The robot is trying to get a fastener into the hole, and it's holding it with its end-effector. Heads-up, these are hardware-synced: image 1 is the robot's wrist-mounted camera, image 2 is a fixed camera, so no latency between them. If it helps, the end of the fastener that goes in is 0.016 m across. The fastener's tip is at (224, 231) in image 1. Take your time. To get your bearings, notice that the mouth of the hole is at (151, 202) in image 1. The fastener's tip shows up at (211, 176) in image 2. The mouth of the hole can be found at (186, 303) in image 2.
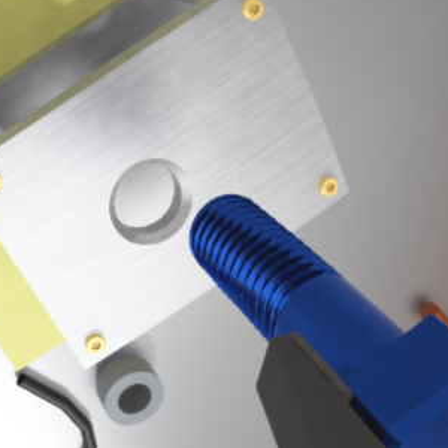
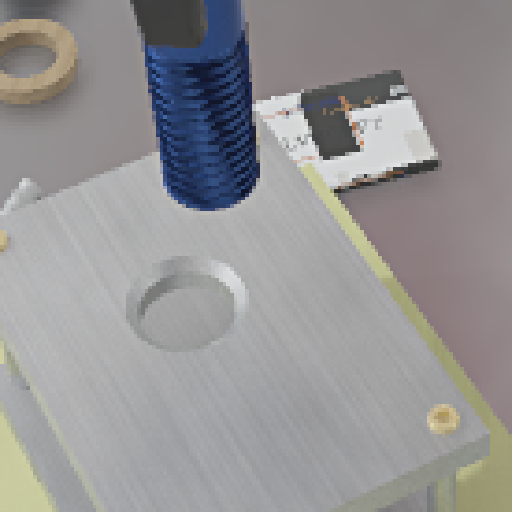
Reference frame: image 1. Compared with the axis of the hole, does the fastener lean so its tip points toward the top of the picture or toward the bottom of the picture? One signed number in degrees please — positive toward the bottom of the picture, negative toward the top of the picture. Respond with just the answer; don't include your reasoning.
-1

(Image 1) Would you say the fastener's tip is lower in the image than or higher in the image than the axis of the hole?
higher
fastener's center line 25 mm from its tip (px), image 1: (289, 293)
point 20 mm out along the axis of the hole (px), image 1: (186, 235)
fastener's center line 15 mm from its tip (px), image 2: (203, 112)
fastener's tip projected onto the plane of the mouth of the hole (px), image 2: (224, 308)
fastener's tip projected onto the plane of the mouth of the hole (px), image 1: (157, 174)
